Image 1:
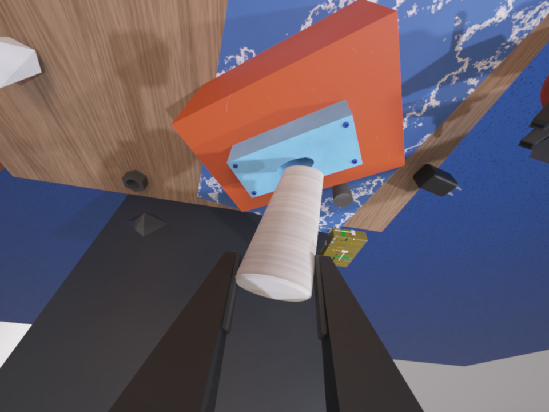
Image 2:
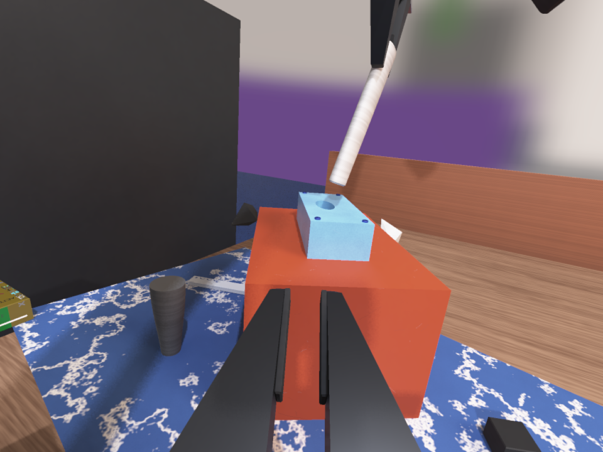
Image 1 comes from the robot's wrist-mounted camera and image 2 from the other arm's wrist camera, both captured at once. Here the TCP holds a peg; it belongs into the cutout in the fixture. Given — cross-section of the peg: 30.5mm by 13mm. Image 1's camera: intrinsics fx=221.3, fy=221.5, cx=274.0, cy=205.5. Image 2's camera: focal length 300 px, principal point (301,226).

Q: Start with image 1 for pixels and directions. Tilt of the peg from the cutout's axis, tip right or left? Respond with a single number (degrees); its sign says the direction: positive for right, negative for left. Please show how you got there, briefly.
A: Tip at (303,172)
50 mm back along its center line: (293,208)
If it were straight, that would be at (306,223)
The difference has a component of 12.4 px left
At about 1.66 px/mm, that's 12.4 / 1.66 = 7.5 mm
Its tail end leans asin(7.5 / 50) = 9° that way, so its tip points right
Final answer: 9
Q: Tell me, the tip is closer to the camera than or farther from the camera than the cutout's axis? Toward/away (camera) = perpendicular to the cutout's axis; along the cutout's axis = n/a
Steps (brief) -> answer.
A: Image 1: tip at (303,172), cutout at (295,167)
Image 2: tip at (336,183), cutout at (324,204)
Let g be the gap along the axis, d the offset away from image 1's camera, and s the offset to the right in image 1
s ≈ 6.6 mm
In image 1 it looks 4.7 mm out along the axis: 0.59 g + 0.81 d - 0.02 s = 4.7
In image 2 it looks 18.0 mm out along the axis: 0.98 g + 0.03 d - 0.21 s = 18.0
Solving: g = 20.0 mm, d = -8.6 mm
Final answer: Closer
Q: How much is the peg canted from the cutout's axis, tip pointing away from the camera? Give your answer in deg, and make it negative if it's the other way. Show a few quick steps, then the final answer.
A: If it were straight, the peg would be seen about 38° from end-on
It's seen about 25° from end-on
Its tail end leans 38 - 25 = 13° closer to the camera, so its tip points farther from the camera
Final answer: 13
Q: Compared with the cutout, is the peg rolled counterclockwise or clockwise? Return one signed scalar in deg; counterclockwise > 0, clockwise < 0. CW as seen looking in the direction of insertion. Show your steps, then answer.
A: Across its tip, its midline runs from (286,170) to (321,175)
Matched to the cutout, that would run from (287,177) to (320,168)
So it's rolled about 25° clockwise
Final answer: -25
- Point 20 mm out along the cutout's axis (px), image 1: (295,182)
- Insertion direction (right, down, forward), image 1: [0.05, -0.72, 0.69]
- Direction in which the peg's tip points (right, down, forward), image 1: [0.22, -0.54, 0.81]
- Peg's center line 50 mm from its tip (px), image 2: (359,123)
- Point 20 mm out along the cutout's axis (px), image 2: (327,181)
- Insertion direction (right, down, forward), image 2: [-0.08, 0.95, 0.29]
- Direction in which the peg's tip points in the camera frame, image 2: [-0.34, 0.92, 0.18]
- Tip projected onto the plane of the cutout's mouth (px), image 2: (334,207)
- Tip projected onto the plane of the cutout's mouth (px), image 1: (302,158)
